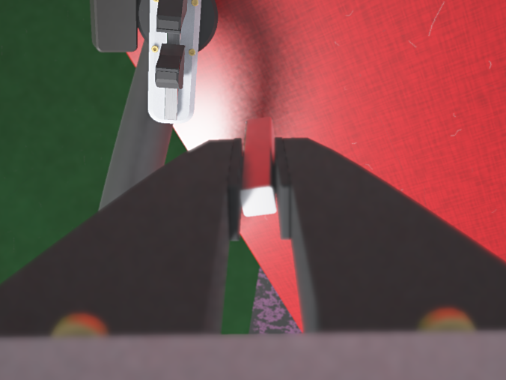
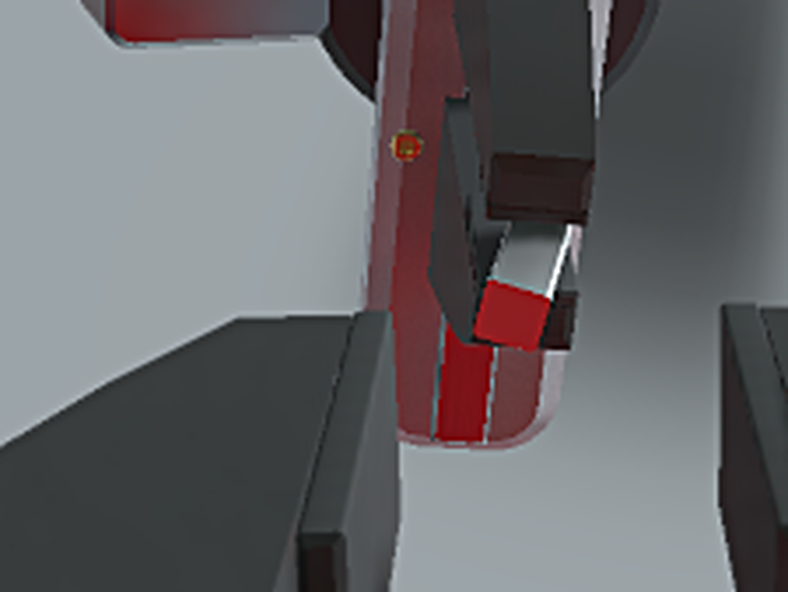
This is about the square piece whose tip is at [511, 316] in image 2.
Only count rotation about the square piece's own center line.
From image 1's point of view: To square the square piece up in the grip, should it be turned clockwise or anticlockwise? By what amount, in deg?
Clockwise, 9°
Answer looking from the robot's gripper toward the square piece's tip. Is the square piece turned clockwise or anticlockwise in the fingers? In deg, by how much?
Anticlockwise, 9°
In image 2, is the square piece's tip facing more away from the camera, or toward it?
Toward
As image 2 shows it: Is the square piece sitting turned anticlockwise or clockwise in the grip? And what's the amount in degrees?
Clockwise, 9°
